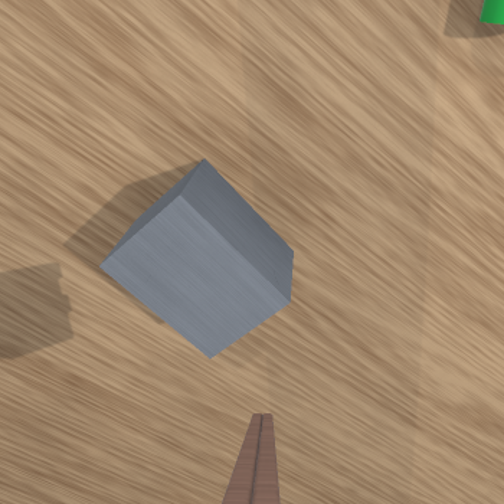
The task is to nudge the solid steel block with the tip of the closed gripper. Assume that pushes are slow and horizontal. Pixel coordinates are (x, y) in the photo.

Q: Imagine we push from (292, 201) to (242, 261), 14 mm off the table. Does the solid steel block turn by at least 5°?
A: Yes.
